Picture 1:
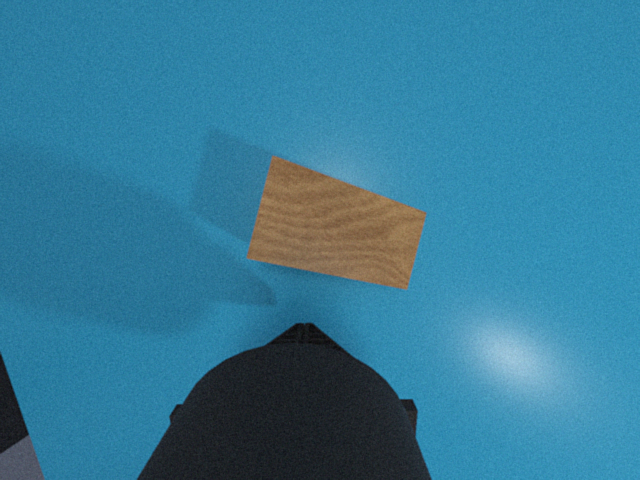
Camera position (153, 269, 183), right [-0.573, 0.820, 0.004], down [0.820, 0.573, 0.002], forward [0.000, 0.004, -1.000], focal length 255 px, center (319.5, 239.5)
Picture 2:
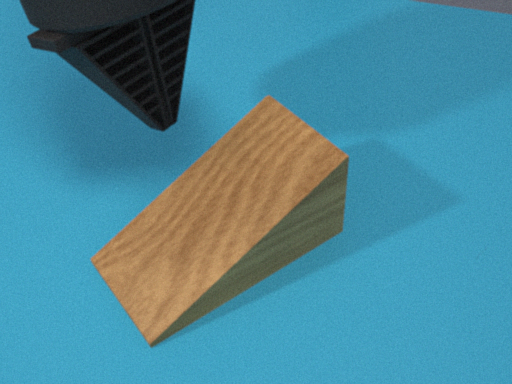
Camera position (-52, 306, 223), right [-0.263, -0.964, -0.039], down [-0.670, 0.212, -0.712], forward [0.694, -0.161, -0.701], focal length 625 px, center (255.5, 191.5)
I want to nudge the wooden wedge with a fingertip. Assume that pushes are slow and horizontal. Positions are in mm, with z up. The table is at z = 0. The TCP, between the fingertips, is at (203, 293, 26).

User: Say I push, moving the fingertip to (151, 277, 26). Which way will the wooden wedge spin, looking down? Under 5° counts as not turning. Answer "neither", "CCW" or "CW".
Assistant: CCW

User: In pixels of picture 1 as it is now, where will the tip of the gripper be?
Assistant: (331, 245)

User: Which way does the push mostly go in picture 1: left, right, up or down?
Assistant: up

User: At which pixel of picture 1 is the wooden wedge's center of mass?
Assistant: (325, 226)
